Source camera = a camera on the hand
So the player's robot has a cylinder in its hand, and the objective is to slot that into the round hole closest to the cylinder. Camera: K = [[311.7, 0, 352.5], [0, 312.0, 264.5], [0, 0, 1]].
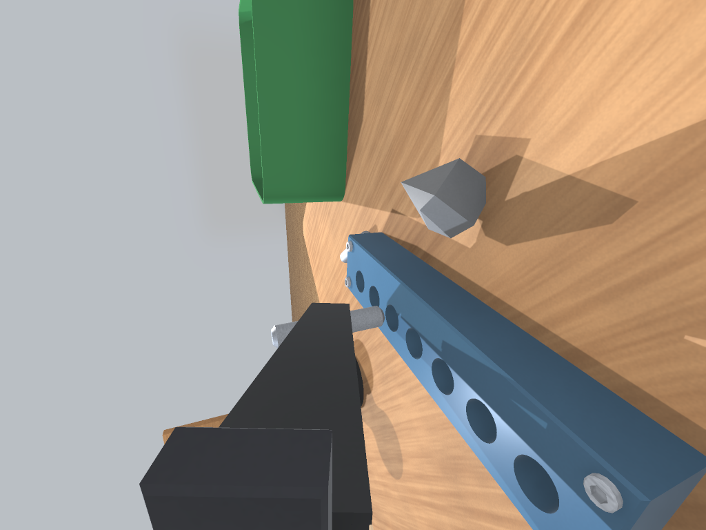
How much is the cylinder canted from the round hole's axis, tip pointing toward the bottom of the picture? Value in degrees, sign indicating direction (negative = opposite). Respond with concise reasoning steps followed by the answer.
Tip at (381, 315)
50 mm back along its center line: (273, 337)
If it were straight, that would be at (272, 334)
The difference has a component of 2.9 px toward the bottom of the picture
At about 2.45 px/mm, that's 2.9 / 2.45 = 1.2 mm
Its back end leans asin(1.2 / 50) = 1° that way, so its tip points toward the top of the picture
So: -1

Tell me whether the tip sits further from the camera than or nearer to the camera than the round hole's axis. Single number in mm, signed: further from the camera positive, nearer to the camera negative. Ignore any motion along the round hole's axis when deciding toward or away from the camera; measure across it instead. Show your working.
Tip at (381, 315), round hole at (391, 318)
Gap along the axis ≈ 3.4 mm
Pushed straight in, it lands at (388, 314)
Its miss has a component of 2.8 px further from the camera
Scale that way ≈ 0.93 px/mm
Offset = 2.8 / 0.93 = 3.0 mm
So: +3.0

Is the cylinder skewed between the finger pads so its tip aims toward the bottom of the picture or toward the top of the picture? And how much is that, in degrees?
up, 2 degrees
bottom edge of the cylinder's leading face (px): (383, 322)
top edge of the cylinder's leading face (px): (380, 308)
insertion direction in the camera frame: [0.93, -0.10, 0.35]
